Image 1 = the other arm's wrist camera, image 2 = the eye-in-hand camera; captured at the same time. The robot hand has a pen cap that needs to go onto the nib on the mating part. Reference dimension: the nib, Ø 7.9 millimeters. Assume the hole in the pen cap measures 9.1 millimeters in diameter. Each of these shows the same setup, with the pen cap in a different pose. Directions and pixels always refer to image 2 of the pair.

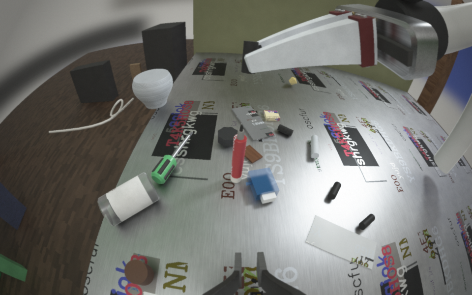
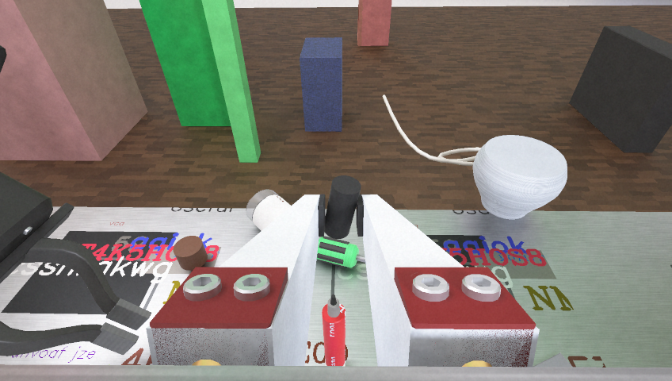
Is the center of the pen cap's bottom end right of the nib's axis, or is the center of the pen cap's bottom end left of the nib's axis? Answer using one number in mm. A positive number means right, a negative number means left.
2.3
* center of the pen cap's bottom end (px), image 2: (336, 229)
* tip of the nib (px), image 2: (333, 296)
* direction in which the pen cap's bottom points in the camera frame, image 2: [-0.16, 0.75, 0.64]
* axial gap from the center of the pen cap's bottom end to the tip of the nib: 58.3 mm

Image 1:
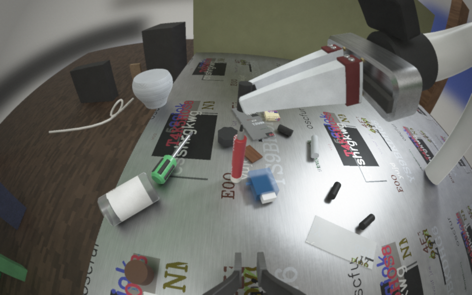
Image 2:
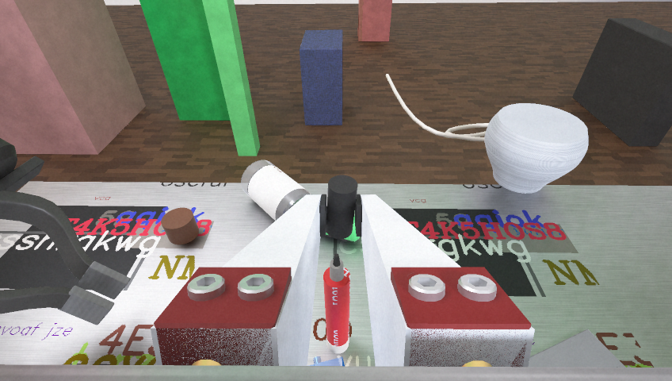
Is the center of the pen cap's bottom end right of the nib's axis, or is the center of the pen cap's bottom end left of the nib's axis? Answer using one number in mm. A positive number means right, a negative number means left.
1.5
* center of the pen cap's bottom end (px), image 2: (339, 229)
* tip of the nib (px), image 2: (336, 255)
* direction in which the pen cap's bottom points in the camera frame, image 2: [-0.05, 0.76, 0.64]
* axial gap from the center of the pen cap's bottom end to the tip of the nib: 18.9 mm

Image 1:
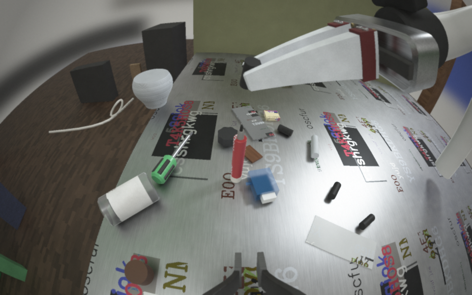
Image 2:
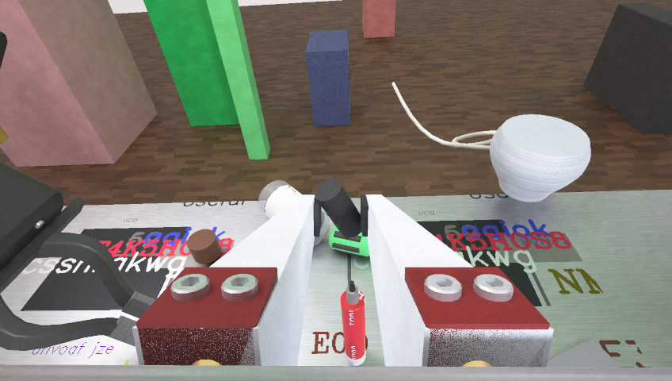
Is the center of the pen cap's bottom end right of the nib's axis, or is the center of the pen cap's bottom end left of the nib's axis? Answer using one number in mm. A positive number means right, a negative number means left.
1.6
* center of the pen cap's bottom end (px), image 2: (352, 227)
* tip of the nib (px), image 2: (351, 282)
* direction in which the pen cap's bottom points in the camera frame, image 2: [0.41, 0.64, 0.65]
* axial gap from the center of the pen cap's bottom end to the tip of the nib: 46.2 mm

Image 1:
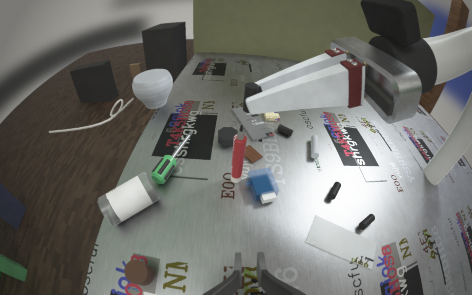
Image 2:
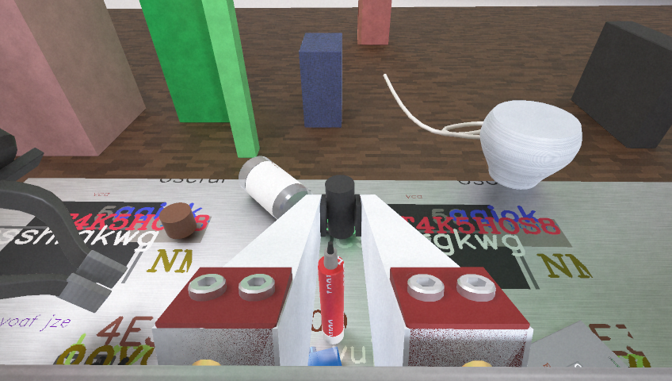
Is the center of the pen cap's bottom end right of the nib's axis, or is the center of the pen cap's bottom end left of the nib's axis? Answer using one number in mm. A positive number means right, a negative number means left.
5.8
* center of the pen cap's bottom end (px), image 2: (341, 229)
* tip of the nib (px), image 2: (330, 242)
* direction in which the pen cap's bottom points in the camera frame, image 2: [0.04, 0.77, 0.63]
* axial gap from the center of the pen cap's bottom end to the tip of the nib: 16.2 mm

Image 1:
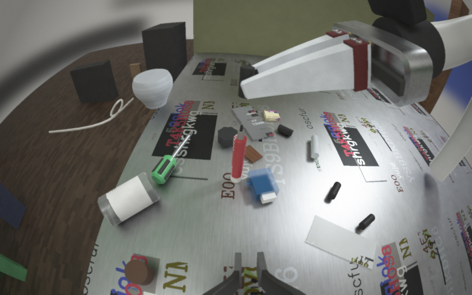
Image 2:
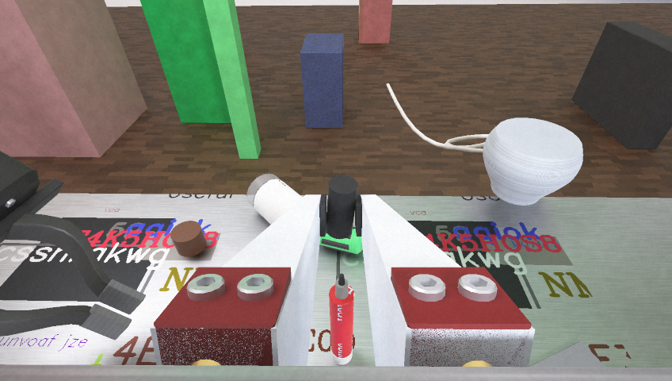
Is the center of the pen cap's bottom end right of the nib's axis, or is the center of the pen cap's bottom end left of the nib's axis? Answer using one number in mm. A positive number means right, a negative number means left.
-1.3
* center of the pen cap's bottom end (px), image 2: (338, 229)
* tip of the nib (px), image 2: (341, 275)
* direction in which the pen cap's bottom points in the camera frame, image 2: [-0.06, 0.76, 0.64]
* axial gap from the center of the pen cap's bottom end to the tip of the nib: 35.9 mm
